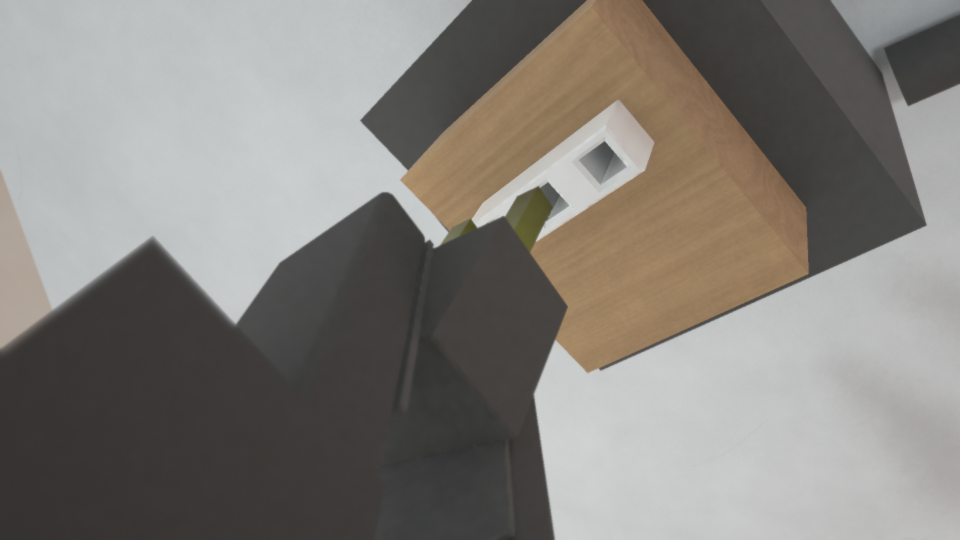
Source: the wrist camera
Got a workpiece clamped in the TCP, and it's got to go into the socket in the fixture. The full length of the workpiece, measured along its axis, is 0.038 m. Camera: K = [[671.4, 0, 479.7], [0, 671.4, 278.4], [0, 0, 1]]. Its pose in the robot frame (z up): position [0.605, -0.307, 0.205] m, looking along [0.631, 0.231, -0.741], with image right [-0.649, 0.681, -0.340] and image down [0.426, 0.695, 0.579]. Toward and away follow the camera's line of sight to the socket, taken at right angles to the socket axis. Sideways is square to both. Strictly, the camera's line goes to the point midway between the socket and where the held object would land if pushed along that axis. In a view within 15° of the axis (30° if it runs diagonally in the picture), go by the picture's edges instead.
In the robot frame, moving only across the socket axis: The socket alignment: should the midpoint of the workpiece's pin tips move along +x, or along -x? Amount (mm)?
-x, 2 mm
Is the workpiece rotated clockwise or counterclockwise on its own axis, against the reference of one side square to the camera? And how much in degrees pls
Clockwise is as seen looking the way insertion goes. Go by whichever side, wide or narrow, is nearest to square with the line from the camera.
clockwise, 25.6°
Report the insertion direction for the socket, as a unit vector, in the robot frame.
[0.00, 0.00, -1.00]
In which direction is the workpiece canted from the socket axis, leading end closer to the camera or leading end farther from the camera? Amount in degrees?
closer, 0.1°
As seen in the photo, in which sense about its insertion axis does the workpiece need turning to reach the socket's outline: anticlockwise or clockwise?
anticlockwise
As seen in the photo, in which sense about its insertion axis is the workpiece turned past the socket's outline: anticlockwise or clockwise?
clockwise
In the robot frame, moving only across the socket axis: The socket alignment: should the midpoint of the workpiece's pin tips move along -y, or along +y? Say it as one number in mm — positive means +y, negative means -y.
8
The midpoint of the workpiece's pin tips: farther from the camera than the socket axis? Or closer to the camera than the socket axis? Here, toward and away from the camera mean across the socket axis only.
closer
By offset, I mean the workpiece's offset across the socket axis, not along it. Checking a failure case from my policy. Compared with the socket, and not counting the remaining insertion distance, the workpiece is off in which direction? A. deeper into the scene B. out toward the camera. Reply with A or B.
B
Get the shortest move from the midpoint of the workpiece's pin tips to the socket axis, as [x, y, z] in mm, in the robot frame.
[-1.9, 7.8, 0.0]
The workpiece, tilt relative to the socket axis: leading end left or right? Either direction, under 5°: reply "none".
none
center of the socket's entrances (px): (546, 204)
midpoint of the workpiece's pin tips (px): (468, 232)
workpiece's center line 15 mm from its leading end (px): (427, 294)
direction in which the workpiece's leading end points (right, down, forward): [0.34, -0.58, 0.74]
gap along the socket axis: 18 mm
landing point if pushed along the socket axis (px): (506, 175)
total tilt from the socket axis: 0.4°
